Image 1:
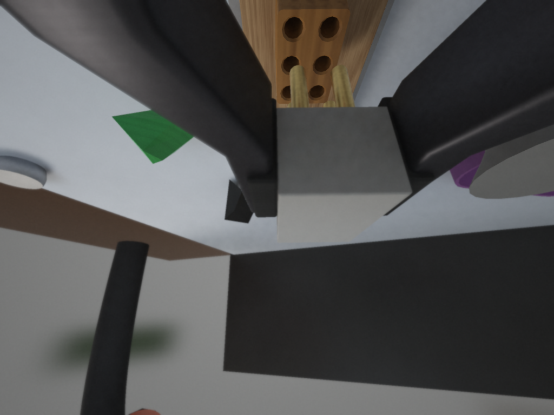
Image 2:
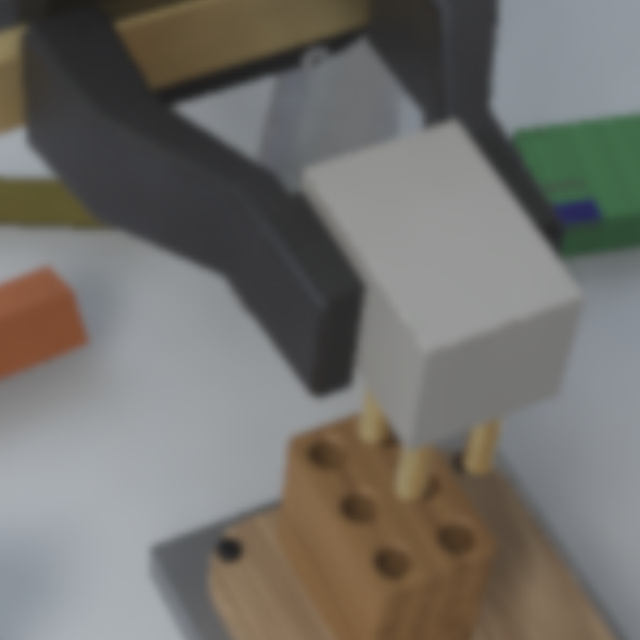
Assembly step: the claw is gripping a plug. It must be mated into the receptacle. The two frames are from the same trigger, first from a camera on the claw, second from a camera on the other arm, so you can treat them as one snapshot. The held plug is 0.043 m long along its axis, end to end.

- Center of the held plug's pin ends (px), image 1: [311, 106]
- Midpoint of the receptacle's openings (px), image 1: [307, 65]
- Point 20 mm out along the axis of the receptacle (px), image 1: [311, 104]
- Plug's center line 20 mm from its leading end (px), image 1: [317, 154]
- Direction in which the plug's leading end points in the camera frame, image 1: [-0.02, -0.92, 0.40]
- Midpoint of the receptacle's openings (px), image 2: [391, 493]
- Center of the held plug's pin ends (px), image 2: [407, 418]
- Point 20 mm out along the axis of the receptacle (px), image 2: [405, 419]
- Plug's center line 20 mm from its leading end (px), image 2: [422, 336]
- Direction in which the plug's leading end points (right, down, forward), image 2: [-0.05, 0.54, 0.84]
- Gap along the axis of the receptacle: 20.8 mm
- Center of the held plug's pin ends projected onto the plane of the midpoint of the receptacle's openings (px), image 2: [392, 494]
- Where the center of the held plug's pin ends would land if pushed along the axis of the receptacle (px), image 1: [307, 66]
